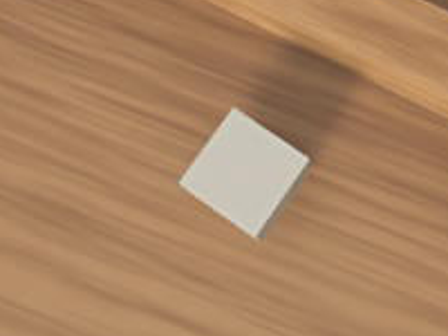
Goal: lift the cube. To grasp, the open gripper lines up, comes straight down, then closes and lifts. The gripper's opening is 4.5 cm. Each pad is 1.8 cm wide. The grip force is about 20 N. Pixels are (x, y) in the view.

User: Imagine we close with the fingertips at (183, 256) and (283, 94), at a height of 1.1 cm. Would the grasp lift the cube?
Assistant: Yes.
